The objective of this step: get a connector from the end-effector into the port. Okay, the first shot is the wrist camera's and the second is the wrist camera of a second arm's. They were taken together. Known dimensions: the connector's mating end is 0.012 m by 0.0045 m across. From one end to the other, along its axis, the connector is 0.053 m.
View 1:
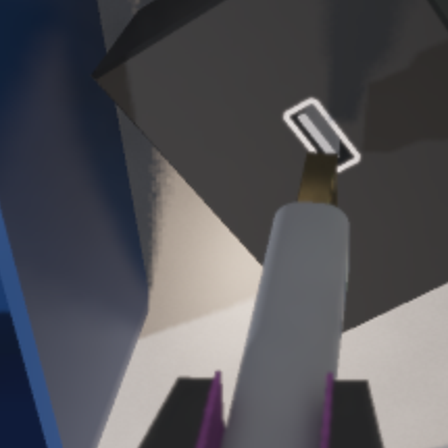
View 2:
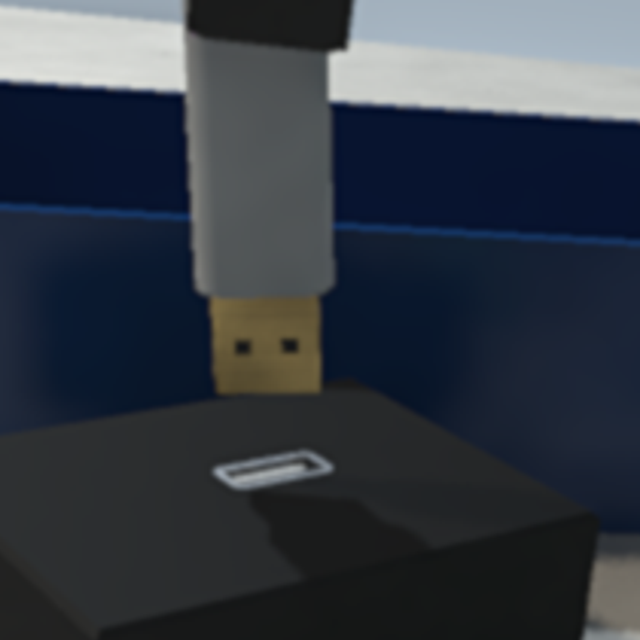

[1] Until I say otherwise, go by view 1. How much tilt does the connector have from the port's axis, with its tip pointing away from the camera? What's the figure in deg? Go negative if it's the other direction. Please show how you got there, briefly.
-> If it were straight, the connector would be seen about 37° from end-on
It's seen about 42° from end-on
Its tail end leans 42 - 37 = 5° farther from the camera, so its tip points closer to the camera
Answer: -5

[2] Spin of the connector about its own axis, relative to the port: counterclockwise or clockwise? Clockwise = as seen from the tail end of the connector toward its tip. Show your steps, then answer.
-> Across its tip, its midline runs from [307, 182] to [338, 184]
Matched to the port, that would run from [310, 189] to [335, 177]
So it's rolled about 34° clockwise
Answer: clockwise

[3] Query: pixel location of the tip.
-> [322, 183]

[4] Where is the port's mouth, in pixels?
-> [322, 137]

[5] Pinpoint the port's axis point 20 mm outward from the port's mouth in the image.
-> [310, 218]

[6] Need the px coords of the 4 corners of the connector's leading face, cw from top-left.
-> [306, 150], [338, 151], [337, 214], [308, 213]

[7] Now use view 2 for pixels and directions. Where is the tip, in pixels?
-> [269, 388]

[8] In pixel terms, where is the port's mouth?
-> [274, 470]

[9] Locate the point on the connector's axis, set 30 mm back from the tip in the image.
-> [259, 126]

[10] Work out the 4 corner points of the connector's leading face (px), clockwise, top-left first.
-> [218, 382], [320, 381], [320, 393], [216, 394]

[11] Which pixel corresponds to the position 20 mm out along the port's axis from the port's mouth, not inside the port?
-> [282, 309]

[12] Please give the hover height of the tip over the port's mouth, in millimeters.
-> 10.7 mm

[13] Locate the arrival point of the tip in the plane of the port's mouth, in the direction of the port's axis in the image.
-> [264, 472]

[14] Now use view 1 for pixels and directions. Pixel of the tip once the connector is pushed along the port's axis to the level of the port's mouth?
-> [328, 142]
